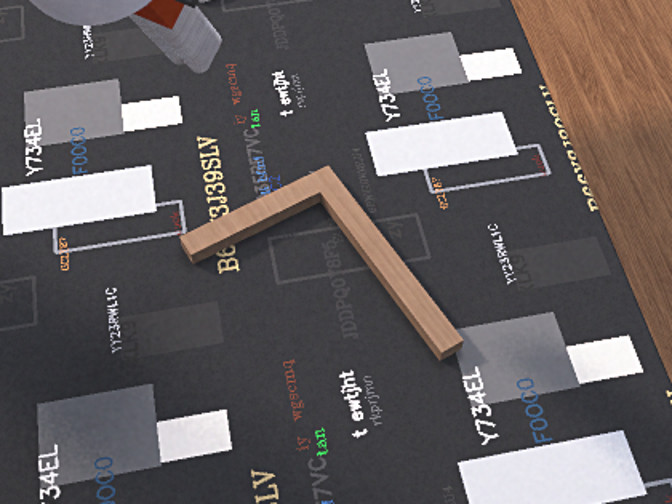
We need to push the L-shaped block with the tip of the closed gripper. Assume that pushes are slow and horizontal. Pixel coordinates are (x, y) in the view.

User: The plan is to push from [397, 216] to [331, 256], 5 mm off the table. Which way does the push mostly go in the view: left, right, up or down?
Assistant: left

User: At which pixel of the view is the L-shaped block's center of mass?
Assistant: [331, 243]

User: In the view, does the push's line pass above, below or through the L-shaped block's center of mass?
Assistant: Below it

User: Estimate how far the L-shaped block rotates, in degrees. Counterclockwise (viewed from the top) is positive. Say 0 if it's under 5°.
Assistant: -12
